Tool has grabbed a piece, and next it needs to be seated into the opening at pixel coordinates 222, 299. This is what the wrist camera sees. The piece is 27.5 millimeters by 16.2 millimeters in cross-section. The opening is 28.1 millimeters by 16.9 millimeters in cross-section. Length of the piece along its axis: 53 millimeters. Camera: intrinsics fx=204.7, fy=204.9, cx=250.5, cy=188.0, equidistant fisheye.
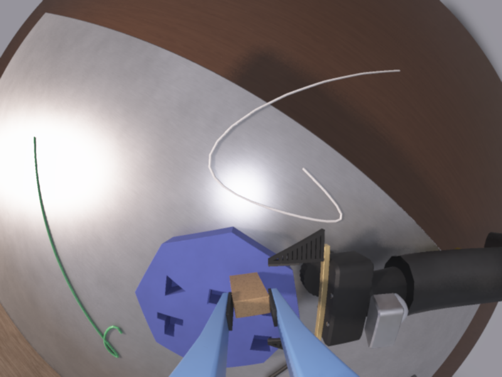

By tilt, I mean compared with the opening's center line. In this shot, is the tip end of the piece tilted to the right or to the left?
It's tilted to the left.
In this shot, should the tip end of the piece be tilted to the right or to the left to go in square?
It should be tilted to the right.
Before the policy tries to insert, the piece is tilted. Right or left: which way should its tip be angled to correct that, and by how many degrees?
Right, 6.2 degrees
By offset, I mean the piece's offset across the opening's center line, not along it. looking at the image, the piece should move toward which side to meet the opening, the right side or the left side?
the left side
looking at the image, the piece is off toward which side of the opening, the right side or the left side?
the right side
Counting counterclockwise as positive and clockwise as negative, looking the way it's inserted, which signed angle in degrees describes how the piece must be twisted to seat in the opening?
-16.6°
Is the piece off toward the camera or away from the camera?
toward the camera
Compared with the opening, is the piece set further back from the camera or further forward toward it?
Further forward
